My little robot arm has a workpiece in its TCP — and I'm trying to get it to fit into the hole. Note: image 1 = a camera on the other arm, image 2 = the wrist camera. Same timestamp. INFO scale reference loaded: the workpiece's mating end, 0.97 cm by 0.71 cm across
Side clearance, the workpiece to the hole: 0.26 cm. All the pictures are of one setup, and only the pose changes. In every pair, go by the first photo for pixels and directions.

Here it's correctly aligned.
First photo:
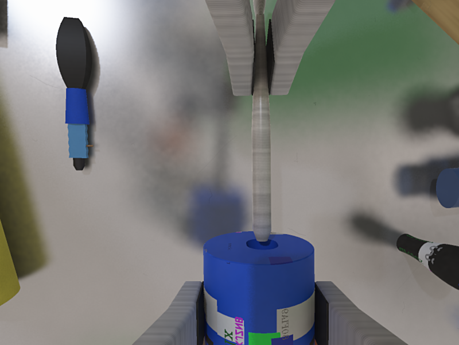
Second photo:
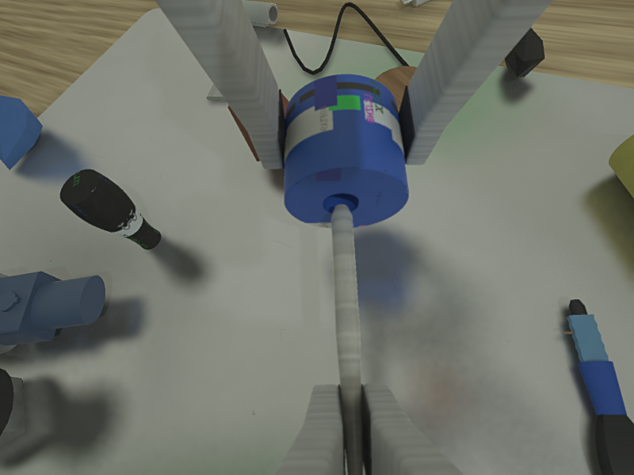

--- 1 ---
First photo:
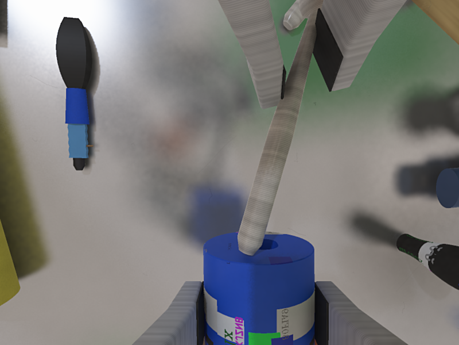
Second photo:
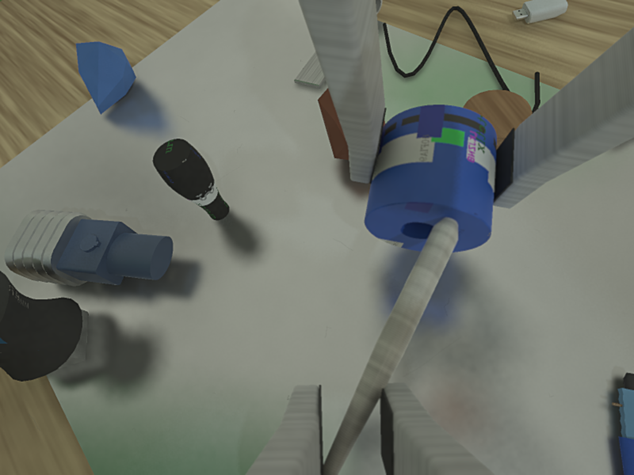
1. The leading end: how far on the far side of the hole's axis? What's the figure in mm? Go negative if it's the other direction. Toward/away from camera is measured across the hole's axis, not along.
-15.0
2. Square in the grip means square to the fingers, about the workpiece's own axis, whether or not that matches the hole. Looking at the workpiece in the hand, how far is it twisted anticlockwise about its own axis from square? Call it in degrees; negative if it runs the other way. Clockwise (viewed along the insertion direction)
33
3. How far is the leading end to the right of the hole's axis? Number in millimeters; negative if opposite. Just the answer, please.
-5.8
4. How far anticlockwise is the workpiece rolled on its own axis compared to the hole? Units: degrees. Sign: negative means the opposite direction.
31
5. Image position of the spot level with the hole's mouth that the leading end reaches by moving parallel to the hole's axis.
[246, 256]

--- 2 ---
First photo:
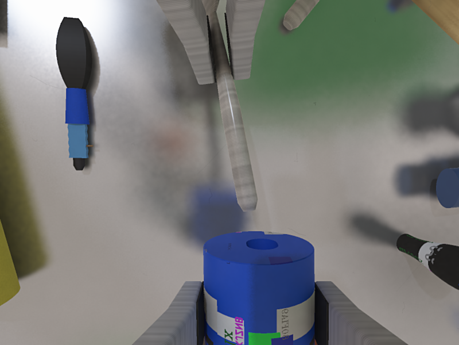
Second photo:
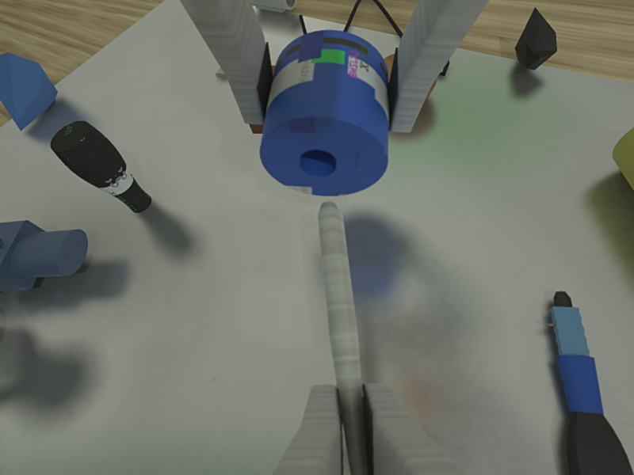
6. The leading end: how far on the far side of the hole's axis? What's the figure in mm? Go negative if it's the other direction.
5.2
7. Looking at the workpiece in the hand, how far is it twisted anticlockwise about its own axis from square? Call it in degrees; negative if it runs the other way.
30
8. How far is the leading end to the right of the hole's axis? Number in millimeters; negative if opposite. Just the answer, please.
-4.9
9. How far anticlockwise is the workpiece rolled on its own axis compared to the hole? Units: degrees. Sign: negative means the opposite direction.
30
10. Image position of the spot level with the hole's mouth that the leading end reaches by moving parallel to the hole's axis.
[249, 239]
